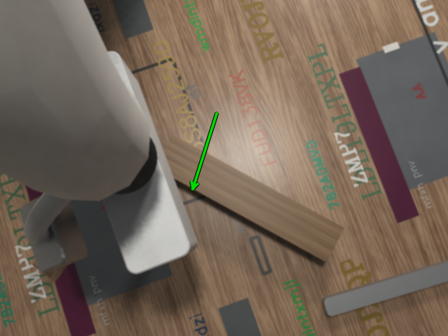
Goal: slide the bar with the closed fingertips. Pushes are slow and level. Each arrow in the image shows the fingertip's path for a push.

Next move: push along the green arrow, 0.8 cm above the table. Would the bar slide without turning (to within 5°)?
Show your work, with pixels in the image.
The push goes from [216, 113] to [192, 188].
In the image, it goes mostly down.
The center of mass is at [247, 198].
The push's line passes left of the center of mass.
Pushing down, left of the center of mass, turns it counterclockwise.
Answer: No.
